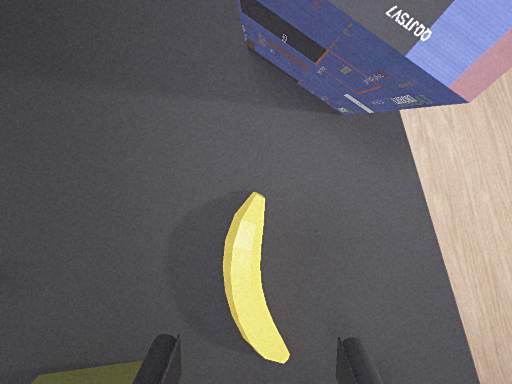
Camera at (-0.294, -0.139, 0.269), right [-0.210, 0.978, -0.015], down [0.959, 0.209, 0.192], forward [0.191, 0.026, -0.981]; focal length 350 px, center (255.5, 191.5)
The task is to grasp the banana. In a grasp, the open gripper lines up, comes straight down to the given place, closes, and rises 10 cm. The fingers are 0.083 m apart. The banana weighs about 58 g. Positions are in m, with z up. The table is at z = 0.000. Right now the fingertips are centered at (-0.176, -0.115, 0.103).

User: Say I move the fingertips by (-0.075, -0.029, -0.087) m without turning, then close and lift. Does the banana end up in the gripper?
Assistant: No.
